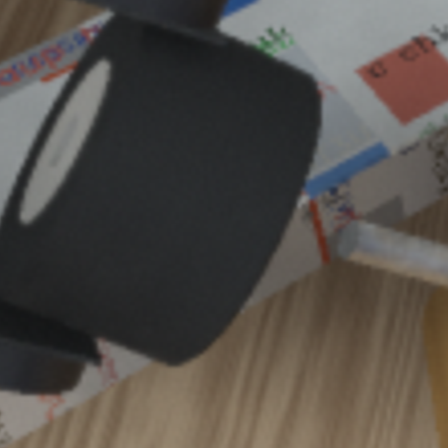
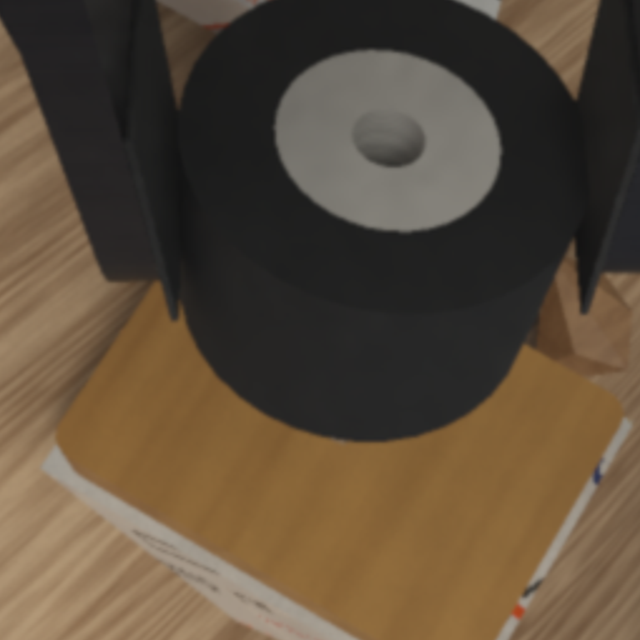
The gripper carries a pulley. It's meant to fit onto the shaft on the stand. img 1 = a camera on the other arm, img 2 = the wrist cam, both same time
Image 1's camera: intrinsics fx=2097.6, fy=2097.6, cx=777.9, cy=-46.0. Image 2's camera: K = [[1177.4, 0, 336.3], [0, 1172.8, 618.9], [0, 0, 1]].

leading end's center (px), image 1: (244, 219)
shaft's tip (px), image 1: (349, 239)
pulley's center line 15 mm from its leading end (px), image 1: (118, 163)
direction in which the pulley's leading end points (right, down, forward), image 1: [0.79, 0.45, 0.42]
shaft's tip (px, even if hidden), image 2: (351, 324)
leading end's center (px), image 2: (354, 292)
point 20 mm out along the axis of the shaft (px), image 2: (359, 235)
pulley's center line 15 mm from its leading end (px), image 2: (377, 188)
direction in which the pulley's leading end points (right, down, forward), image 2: [-0.12, 0.35, 0.93]
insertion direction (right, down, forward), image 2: [-0.02, 0.18, 0.98]
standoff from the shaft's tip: 14.3 mm
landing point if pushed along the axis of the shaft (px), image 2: (350, 350)
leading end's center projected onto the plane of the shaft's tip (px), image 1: (358, 250)
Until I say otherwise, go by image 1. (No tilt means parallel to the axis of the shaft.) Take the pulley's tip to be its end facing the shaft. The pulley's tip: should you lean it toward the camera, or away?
away
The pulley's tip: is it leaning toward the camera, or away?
toward
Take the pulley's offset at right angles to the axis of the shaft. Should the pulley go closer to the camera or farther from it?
Farther
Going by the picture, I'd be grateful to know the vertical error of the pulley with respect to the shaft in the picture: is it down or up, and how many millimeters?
Down, 1.0 mm
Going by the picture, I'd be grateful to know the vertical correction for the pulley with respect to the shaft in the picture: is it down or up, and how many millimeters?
Up, 1.0 mm
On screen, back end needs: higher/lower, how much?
Lower, 8°
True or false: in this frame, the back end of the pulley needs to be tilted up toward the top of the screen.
False
